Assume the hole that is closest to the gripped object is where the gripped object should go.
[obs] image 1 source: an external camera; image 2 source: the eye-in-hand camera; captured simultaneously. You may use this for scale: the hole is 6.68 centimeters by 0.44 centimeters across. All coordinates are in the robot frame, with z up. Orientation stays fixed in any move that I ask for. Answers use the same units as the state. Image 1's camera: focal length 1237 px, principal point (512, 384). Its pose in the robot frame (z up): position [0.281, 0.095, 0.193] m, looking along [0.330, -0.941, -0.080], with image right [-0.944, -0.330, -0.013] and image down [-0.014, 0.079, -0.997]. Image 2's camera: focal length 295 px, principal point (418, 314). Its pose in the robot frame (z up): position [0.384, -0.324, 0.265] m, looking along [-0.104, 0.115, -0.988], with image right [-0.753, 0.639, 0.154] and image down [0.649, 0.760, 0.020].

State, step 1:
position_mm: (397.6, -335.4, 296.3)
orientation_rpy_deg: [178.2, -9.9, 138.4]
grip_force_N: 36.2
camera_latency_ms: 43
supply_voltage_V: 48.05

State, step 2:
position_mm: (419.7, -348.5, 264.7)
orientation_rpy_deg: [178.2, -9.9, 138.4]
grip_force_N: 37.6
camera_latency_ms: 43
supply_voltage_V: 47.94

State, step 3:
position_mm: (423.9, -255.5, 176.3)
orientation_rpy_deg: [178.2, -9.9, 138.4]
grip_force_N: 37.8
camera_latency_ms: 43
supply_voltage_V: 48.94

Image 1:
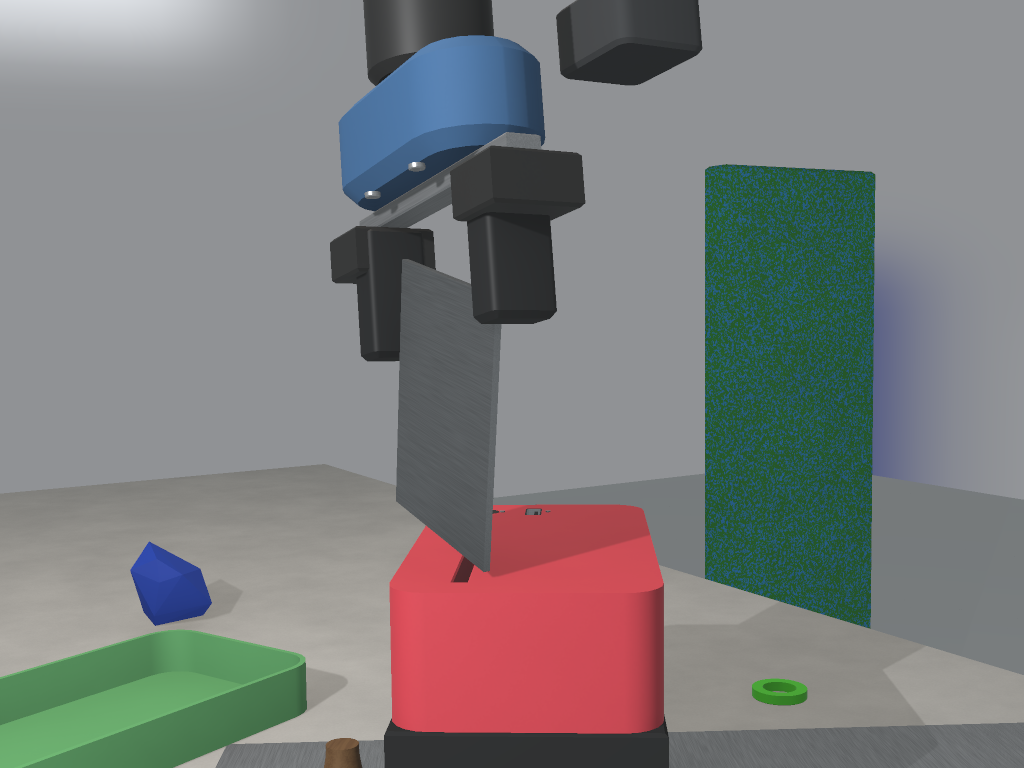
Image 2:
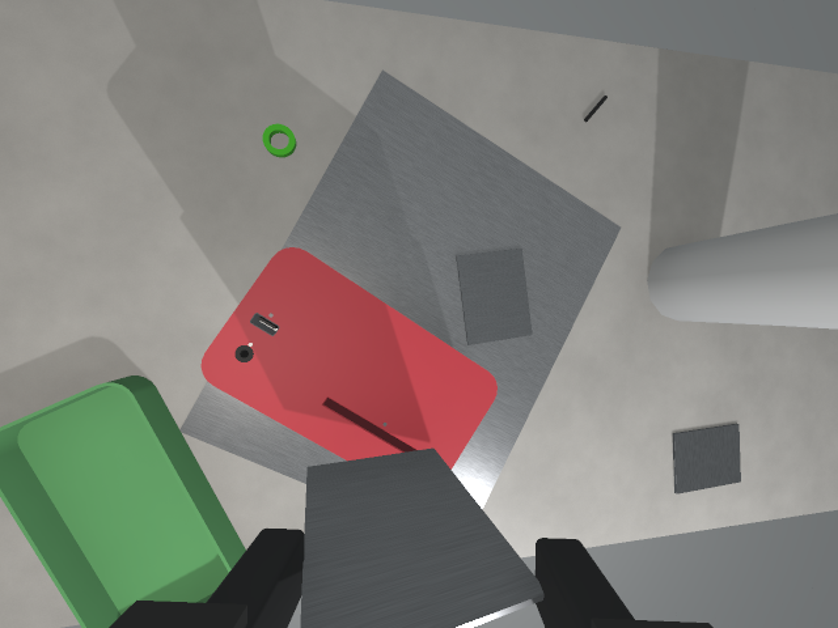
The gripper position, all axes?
(423.9, -255.5, 176.3)

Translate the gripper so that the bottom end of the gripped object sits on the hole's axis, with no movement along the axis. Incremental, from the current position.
(-7.9, -5.7, 0.0)
